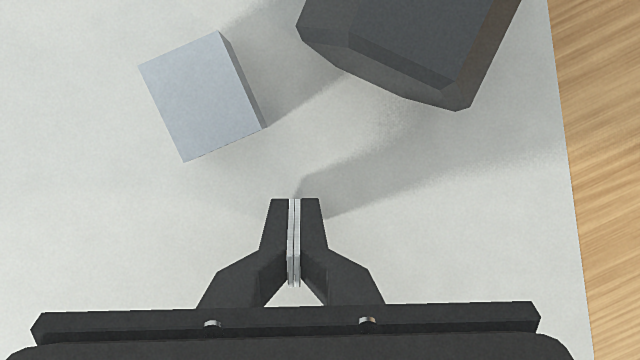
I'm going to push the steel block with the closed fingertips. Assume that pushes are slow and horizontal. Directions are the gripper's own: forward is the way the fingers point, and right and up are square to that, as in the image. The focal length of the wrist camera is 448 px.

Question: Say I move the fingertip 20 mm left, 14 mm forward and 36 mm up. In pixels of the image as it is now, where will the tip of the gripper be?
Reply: (234, 102)

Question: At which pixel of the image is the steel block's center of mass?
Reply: (208, 99)

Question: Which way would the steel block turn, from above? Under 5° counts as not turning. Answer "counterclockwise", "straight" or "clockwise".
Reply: counterclockwise

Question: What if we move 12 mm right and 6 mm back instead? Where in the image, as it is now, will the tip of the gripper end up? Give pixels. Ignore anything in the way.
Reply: (329, 221)

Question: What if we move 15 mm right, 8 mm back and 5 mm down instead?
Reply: (340, 236)
